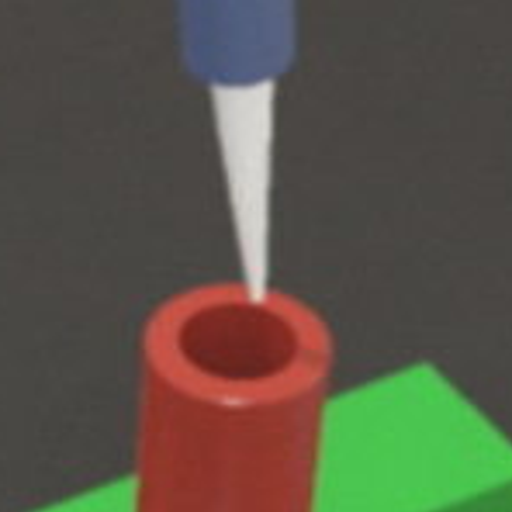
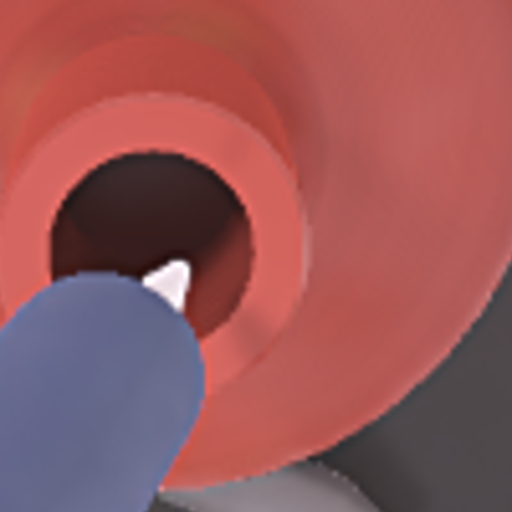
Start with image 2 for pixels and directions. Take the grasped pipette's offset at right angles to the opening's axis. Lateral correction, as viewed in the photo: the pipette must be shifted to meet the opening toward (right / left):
Left
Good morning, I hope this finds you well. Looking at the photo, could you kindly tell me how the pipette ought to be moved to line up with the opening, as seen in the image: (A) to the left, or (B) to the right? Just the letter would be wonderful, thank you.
A
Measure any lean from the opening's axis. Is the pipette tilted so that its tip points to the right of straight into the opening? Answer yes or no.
yes
